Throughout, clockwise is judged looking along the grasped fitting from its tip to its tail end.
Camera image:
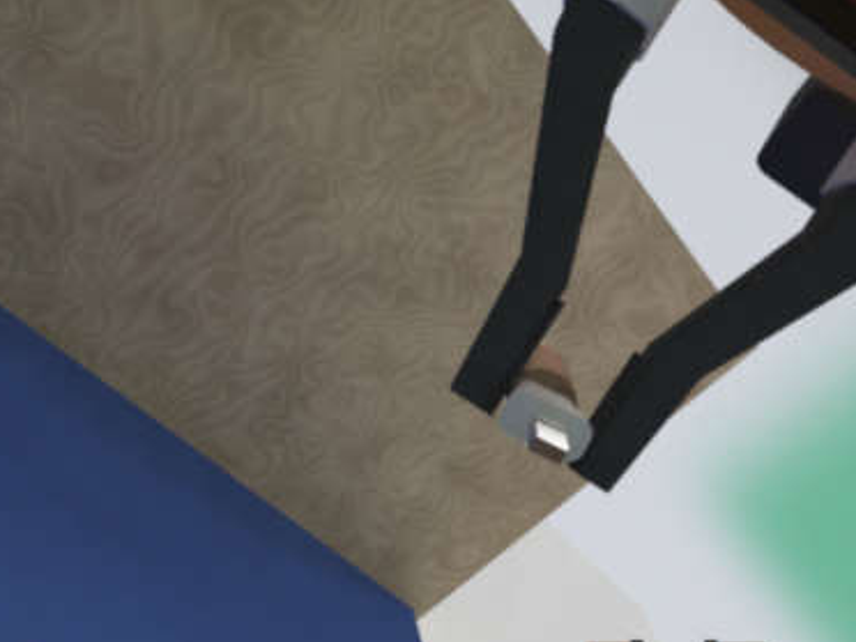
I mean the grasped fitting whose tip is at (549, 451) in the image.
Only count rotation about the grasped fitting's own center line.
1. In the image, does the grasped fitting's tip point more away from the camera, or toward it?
Toward
